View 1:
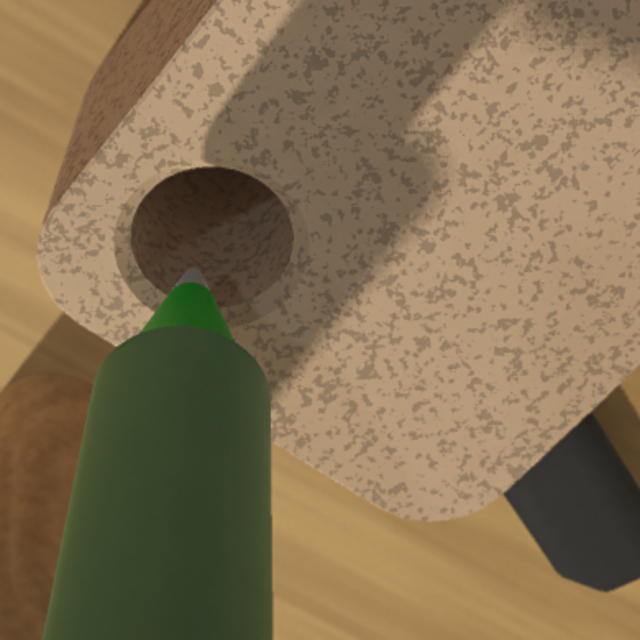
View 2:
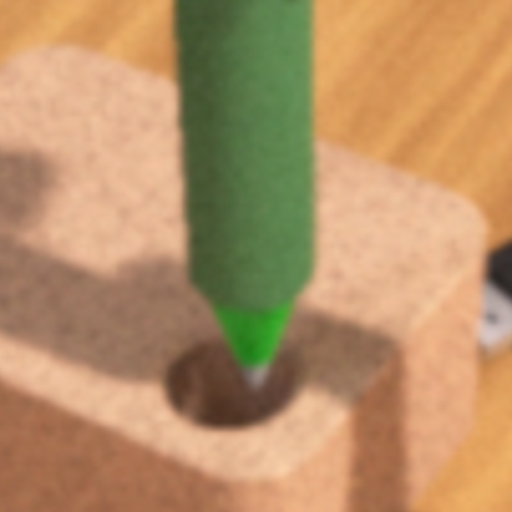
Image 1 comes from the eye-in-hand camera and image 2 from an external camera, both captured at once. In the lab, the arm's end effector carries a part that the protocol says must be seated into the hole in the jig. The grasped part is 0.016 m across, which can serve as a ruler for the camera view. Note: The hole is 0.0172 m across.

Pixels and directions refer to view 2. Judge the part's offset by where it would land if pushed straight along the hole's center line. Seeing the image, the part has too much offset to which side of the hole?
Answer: The right
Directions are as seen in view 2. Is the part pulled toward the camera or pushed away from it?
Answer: pulled
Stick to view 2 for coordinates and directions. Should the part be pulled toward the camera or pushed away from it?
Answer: pushed
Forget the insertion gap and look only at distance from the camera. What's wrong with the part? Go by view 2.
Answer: Too close to the camera.
